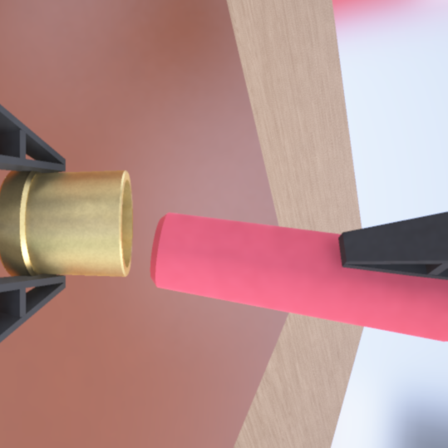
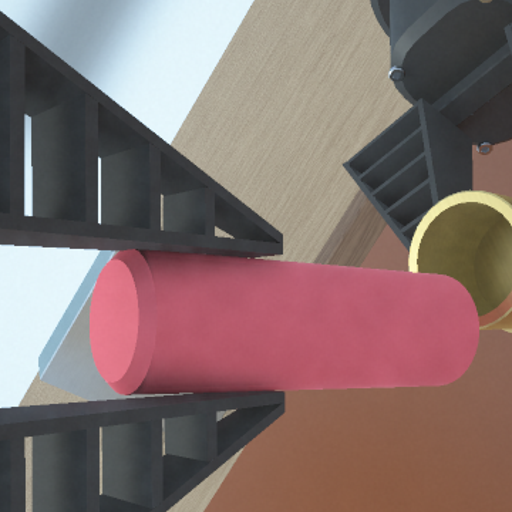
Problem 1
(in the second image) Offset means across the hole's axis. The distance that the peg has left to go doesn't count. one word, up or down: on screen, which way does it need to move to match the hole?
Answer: up

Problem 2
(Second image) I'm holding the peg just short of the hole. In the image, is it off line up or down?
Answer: down

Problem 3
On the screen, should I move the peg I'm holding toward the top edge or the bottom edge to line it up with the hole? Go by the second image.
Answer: top

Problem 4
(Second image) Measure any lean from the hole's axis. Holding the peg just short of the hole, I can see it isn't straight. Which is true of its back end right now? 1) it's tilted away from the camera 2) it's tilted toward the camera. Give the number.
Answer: 1

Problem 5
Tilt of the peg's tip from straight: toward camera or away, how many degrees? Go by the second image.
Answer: Toward, 9.9°

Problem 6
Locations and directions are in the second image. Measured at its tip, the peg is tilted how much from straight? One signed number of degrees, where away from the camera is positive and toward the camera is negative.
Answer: -9.9°
